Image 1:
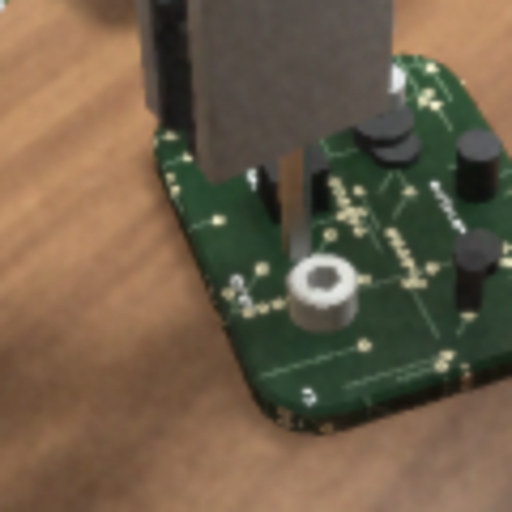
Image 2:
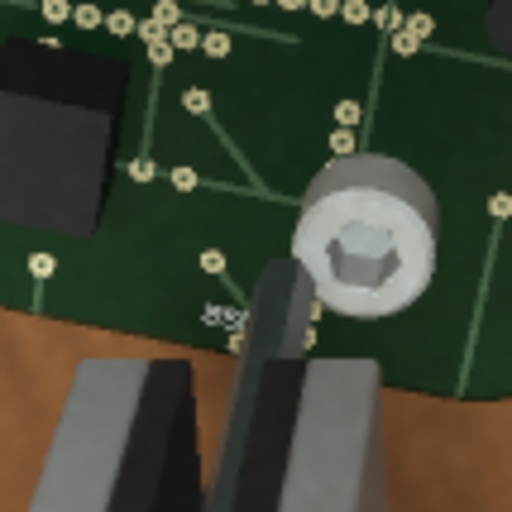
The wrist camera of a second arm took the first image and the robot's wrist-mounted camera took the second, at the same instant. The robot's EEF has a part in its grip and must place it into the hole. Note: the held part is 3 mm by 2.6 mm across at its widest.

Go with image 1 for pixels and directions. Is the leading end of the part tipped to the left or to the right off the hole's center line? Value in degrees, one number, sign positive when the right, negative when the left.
0
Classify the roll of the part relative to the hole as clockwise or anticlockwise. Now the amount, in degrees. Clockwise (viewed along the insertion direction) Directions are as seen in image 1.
13° anticlockwise
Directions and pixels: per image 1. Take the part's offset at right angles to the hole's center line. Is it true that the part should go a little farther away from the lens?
No
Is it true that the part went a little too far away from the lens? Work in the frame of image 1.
Yes
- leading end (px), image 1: (296,251)
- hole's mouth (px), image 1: (322,277)
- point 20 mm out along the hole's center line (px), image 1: (322,136)
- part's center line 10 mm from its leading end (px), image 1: (295,183)
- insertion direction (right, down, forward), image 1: [-0.09, 0.75, 0.66]
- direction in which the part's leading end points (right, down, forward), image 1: [-0.09, 0.75, 0.66]
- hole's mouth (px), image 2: (362,257)
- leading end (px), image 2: (286,281)
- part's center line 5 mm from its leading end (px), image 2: (276,326)
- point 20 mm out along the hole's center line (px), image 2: (328,451)
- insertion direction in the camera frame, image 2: [0.01, -0.53, 0.85]
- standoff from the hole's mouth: 1.1 mm
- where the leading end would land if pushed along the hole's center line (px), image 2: (289,272)
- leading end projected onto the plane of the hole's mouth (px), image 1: (296,258)
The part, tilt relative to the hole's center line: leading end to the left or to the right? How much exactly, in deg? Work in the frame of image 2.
0°
